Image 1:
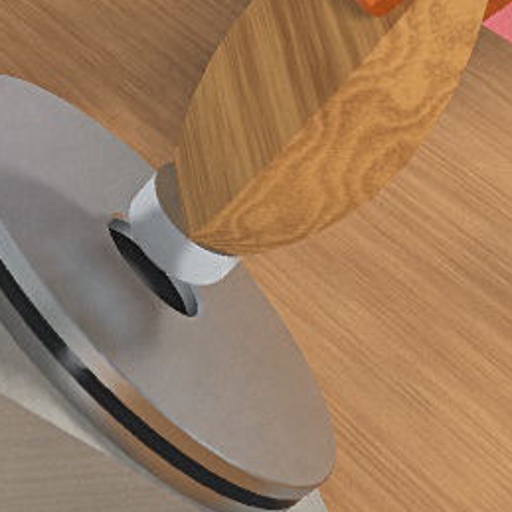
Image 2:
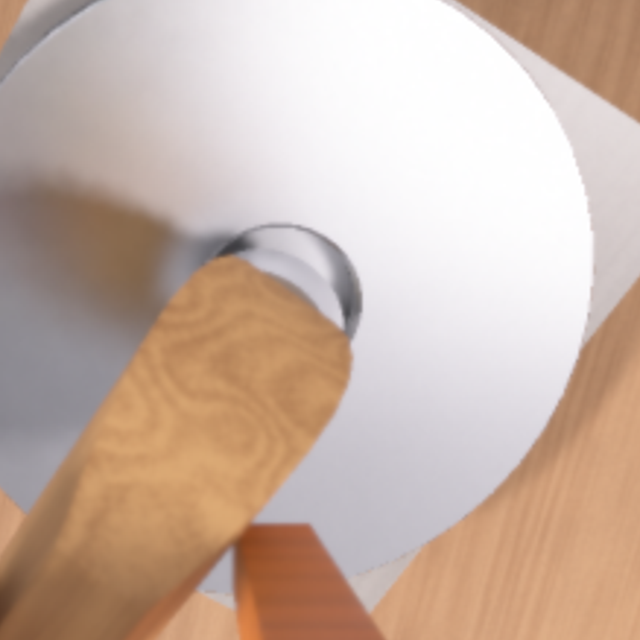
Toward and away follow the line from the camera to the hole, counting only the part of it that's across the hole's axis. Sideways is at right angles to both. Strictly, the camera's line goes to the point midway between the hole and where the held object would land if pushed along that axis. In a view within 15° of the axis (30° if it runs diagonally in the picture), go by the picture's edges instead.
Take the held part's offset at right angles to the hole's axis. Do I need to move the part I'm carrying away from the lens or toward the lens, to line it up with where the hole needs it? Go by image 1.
I need to move it away from the lens.
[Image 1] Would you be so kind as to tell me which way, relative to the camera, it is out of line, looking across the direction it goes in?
Toward the camera
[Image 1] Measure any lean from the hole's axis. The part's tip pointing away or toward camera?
away
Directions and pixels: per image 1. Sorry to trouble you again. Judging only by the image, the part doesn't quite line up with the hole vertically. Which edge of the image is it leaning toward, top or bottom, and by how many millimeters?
Top, 1.1 mm
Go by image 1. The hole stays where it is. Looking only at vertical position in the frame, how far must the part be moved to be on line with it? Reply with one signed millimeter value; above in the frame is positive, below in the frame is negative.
-1.1 mm
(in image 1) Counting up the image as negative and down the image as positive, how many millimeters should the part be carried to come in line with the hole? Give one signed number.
+1.1 mm
